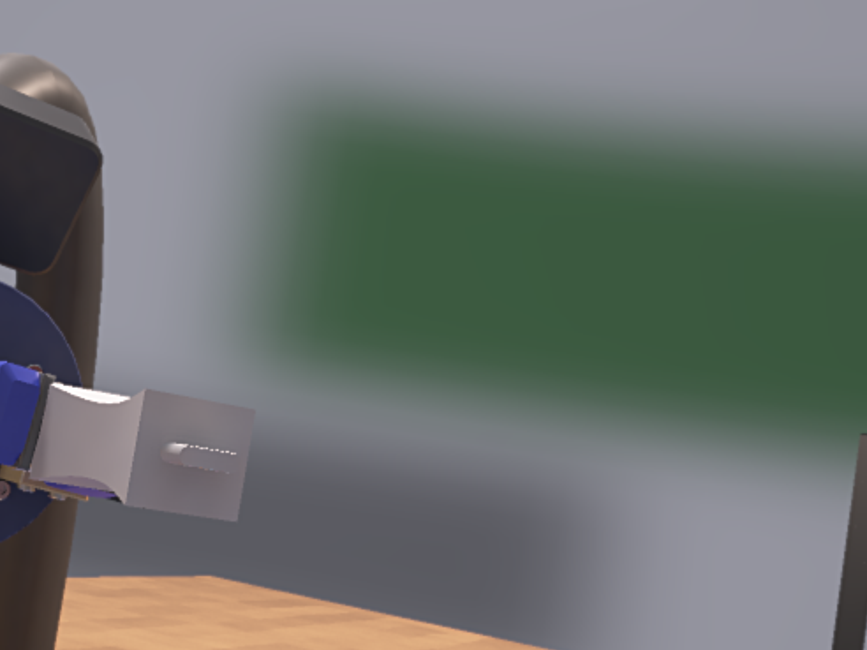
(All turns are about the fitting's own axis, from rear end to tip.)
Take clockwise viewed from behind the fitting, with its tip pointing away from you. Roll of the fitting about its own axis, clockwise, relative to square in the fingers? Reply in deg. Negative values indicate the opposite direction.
6
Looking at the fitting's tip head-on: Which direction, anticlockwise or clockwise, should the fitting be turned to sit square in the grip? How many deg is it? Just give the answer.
6 deg clockwise
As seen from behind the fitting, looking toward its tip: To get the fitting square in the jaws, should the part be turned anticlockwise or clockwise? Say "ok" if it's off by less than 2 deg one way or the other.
Anticlockwise
